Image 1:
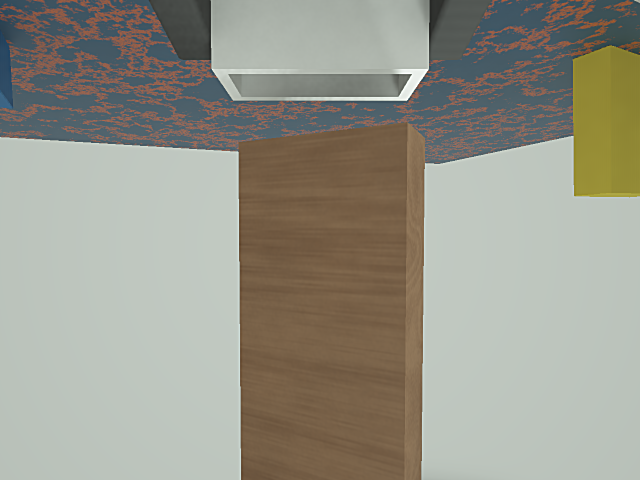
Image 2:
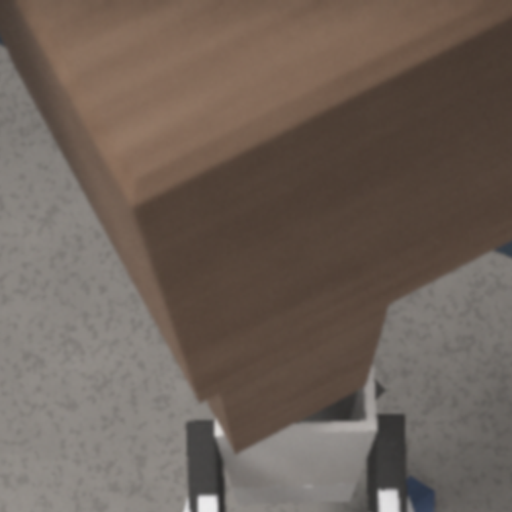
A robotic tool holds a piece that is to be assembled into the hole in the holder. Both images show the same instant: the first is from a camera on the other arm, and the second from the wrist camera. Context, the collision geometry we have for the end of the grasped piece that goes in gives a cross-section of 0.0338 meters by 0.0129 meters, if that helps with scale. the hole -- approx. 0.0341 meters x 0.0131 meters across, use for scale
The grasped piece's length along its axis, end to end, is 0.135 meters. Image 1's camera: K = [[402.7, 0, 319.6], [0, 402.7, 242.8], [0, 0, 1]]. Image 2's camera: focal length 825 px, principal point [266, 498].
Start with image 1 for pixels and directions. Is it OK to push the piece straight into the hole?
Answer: No. Twist the piece 27° clockwise, as seen from its tail end. Shift the piece 1.8 mm to the left and 3.4 mm further from the camera. Then push it straight in.
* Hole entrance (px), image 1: [320, 86]
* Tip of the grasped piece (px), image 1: [329, 140]
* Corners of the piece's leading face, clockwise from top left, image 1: [238, 142], [407, 122], [425, 138], [274, 152]
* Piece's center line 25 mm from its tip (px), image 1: [329, 269]
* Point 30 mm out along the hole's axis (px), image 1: [320, 235]
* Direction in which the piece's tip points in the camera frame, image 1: [0.00, -1.00, -0.04]
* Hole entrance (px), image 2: [294, 397]
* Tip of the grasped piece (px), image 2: [287, 396]
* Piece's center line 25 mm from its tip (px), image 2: [287, 356]
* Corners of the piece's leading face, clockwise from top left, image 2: [208, 406], [338, 338], [366, 385], [235, 455]
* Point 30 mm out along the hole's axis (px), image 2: [295, 351]
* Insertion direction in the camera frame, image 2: [0.03, 0.19, 0.98]
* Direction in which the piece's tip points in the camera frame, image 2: [0.03, 0.19, 0.98]
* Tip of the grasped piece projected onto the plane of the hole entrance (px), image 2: [287, 411]
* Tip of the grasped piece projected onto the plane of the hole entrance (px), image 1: [329, 80]

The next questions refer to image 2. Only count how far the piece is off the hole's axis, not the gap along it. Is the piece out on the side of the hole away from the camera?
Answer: No
